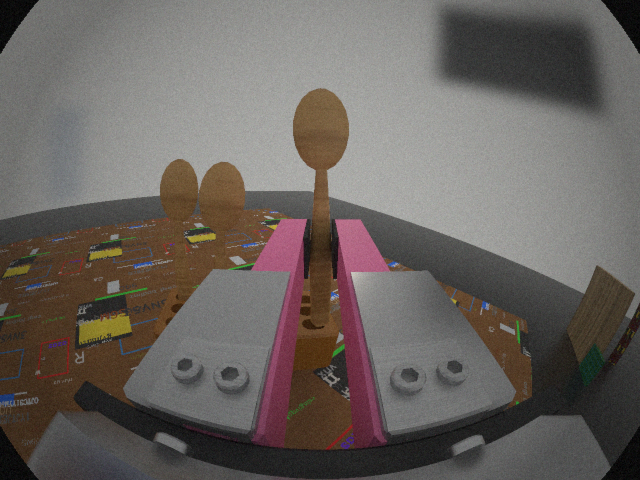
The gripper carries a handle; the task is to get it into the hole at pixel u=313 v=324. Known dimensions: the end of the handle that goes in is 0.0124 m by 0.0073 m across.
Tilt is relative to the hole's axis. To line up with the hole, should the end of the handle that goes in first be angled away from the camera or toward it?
toward
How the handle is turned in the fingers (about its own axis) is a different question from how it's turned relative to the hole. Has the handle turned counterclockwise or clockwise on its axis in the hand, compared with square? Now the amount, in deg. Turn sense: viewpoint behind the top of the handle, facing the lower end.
counterclockwise, 13 degrees
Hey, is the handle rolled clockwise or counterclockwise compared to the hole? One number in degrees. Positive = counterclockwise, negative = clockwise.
-3
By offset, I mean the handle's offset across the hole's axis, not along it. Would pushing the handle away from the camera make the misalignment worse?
No
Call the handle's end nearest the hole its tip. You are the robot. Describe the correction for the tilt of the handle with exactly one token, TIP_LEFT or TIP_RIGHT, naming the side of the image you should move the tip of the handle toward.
TIP_LEFT
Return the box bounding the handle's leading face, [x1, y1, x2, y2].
[314, 321, 325, 326]
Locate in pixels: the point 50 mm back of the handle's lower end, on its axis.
(320, 253)
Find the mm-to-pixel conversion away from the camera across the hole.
0.9
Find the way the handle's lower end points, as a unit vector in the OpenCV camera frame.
[-0.01, 0.94, 0.35]
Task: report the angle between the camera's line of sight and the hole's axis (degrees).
50 degrees
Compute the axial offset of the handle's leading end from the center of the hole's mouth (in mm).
9 mm
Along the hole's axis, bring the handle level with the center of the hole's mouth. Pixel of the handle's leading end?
(318, 334)
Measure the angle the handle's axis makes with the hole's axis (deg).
9 degrees
